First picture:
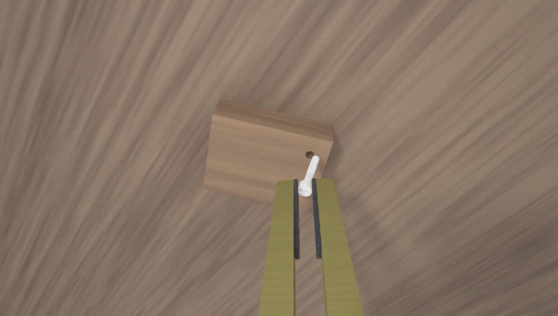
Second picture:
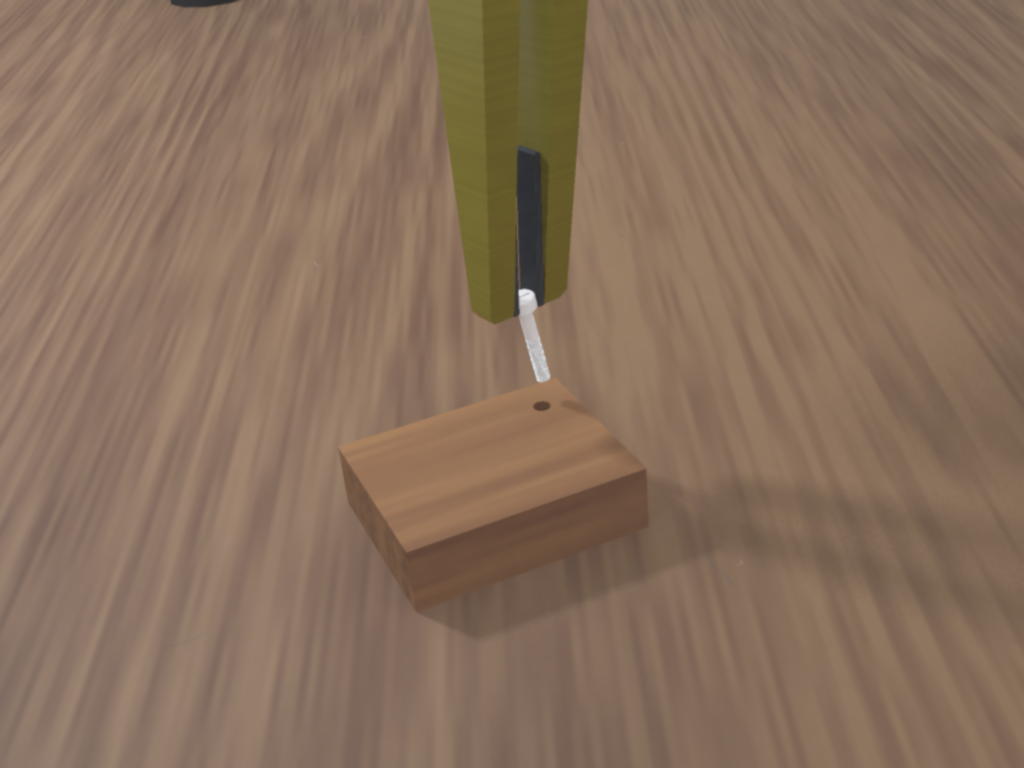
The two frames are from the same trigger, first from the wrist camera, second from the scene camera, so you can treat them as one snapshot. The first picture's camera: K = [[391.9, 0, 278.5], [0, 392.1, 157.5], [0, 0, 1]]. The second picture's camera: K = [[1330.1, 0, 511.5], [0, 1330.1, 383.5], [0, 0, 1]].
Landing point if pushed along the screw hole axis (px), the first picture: [315, 151]
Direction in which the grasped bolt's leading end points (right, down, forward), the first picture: [0.27, -0.55, 0.79]

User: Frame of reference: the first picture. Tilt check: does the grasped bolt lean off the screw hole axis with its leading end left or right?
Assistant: Right

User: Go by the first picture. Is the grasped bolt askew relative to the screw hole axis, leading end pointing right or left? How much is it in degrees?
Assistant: Right, 11°
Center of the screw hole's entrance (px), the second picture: [541, 406]
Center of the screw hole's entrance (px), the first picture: [310, 155]
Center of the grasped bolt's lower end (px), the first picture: [315, 158]

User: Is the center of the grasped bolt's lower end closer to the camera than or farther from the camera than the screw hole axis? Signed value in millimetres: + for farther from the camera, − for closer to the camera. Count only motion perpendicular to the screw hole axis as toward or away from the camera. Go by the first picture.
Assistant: -2

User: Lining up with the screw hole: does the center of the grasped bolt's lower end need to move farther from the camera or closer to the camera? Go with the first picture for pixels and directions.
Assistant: Farther
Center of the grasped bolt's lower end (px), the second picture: [543, 378]
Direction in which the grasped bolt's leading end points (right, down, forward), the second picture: [0.23, 0.77, 0.60]

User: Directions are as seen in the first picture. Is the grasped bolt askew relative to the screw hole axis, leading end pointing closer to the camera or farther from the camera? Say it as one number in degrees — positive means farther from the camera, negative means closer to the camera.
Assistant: 0
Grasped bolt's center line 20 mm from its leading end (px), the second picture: [522, 304]
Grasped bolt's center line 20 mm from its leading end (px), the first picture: [305, 187]
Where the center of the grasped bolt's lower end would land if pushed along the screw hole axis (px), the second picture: [545, 398]

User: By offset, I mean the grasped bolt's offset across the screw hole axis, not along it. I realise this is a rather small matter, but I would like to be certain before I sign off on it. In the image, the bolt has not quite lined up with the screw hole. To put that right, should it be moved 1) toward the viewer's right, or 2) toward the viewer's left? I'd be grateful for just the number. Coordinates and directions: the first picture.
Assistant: 2

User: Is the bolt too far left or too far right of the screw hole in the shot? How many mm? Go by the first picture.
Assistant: Right, 2 mm
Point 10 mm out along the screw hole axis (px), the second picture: [538, 366]
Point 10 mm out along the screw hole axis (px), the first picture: [309, 168]

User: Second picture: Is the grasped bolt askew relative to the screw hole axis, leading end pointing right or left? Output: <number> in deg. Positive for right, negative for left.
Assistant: 9
